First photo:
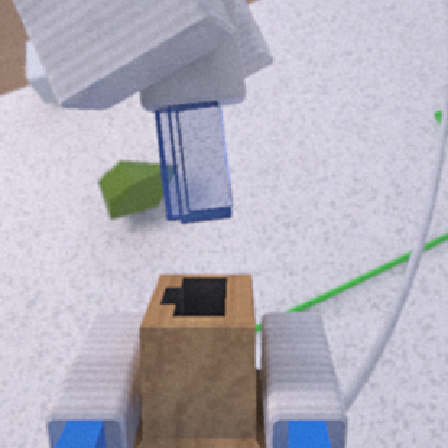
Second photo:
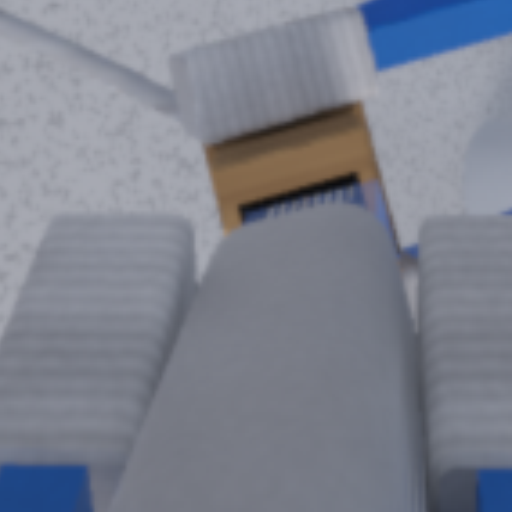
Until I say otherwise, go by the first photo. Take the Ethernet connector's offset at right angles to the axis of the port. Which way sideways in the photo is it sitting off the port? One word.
right
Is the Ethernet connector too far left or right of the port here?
right
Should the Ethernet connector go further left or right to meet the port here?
left
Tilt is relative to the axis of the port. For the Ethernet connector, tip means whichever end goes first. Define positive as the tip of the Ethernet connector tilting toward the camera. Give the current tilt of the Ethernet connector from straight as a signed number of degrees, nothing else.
8
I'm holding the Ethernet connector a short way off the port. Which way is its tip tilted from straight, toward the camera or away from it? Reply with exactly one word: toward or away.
toward
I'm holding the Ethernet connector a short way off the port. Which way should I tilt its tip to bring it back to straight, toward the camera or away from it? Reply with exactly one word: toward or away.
away
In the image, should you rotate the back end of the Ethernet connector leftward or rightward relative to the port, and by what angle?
Rightward, 6°
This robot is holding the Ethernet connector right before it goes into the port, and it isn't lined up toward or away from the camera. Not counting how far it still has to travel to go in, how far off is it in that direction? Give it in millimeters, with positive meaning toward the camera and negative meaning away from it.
+1.3 mm
